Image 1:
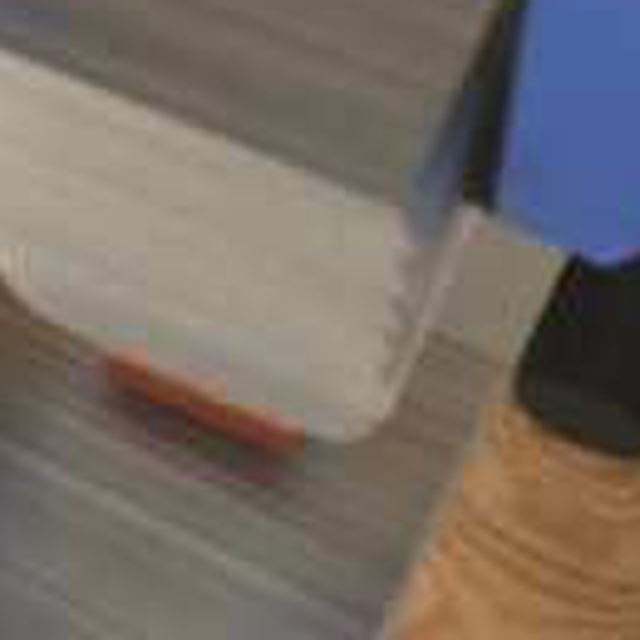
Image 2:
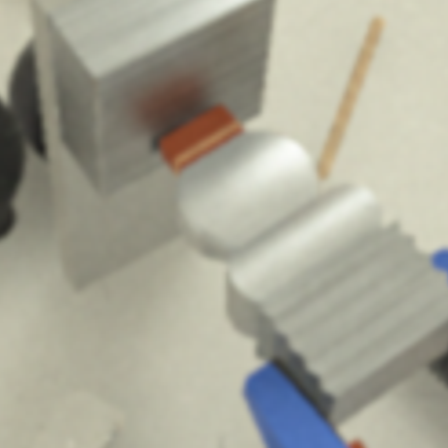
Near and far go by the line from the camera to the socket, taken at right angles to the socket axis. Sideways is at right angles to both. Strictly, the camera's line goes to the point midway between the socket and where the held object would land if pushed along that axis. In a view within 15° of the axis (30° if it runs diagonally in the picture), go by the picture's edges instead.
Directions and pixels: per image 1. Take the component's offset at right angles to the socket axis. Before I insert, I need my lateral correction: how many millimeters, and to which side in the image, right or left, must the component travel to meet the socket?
1.0 mm, right

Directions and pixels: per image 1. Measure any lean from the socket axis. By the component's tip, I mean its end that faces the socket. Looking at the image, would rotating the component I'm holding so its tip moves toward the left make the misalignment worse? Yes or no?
No

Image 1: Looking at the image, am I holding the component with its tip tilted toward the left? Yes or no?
No

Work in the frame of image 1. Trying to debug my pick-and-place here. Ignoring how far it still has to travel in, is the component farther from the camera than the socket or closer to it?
Closer

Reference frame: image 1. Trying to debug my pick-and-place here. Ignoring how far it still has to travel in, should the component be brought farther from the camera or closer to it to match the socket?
Farther

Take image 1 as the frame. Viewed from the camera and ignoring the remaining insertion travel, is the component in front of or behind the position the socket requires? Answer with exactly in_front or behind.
in_front

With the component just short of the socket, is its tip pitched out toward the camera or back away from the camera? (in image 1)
Out toward the camera
